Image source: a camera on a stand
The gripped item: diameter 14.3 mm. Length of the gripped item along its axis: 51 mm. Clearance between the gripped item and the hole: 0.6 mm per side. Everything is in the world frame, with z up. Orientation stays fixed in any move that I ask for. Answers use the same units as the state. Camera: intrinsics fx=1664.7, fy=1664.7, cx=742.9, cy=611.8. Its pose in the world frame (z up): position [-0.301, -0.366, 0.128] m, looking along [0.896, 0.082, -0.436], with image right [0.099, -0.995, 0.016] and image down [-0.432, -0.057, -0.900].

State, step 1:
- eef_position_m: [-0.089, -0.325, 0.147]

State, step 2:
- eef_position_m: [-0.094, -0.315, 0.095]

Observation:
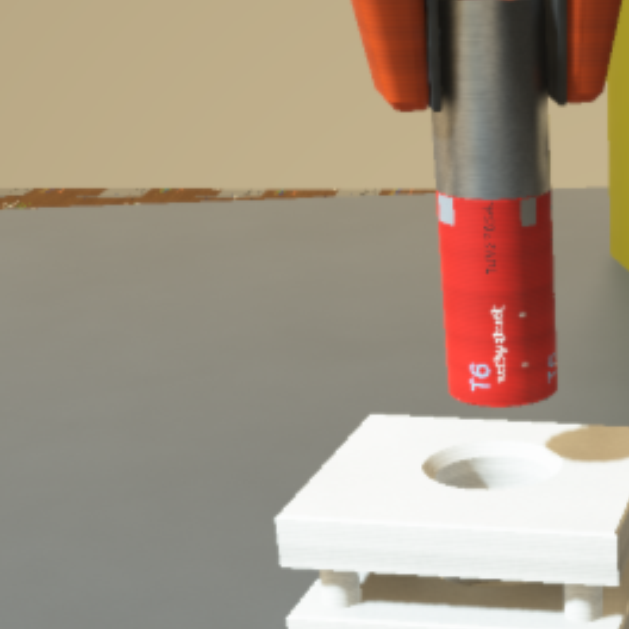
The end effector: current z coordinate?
0.095 m

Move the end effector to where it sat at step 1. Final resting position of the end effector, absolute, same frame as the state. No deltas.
[-0.089, -0.325, 0.147]
